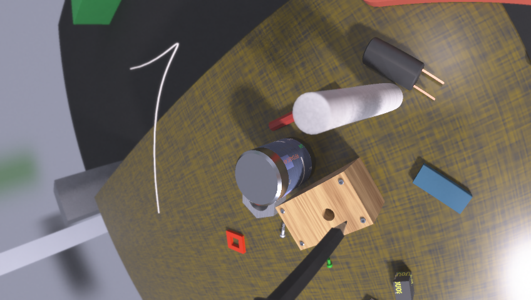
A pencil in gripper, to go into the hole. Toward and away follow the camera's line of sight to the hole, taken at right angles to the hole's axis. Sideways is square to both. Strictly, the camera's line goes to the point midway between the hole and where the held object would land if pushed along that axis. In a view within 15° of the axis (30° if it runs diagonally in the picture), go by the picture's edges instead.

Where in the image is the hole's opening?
(328, 214)

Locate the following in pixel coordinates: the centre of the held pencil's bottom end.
(346, 221)

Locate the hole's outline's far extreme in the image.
(324, 219)

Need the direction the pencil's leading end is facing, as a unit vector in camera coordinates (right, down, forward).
[0.58, -0.22, 0.78]

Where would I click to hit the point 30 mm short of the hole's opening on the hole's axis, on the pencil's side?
(309, 233)

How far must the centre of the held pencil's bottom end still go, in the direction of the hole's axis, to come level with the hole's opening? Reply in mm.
41.5 mm

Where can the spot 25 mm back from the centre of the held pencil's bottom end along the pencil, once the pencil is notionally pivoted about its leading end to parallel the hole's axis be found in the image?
(327, 245)

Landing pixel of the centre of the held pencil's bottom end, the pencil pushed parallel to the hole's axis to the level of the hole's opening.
(366, 193)

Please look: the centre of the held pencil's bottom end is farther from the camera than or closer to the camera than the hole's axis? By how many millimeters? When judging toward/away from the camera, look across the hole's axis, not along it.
33.2 mm closer

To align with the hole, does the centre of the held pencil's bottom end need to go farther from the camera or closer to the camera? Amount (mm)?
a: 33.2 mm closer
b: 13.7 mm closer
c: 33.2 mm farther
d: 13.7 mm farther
c
